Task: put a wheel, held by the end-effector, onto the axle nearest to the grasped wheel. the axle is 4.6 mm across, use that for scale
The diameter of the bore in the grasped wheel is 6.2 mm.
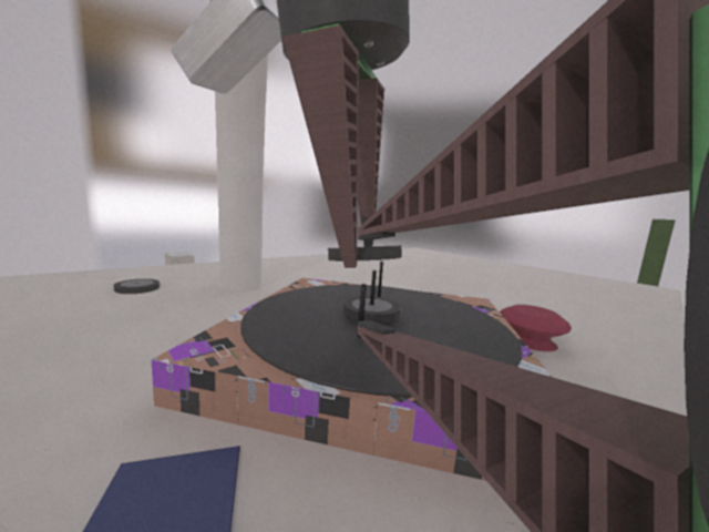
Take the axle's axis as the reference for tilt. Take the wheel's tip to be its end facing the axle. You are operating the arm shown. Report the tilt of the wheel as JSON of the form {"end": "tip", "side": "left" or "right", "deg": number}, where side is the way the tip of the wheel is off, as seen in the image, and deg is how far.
{"end": "tip", "side": "right", "deg": 6}
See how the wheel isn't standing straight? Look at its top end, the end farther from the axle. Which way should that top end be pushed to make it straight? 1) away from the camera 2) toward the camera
2
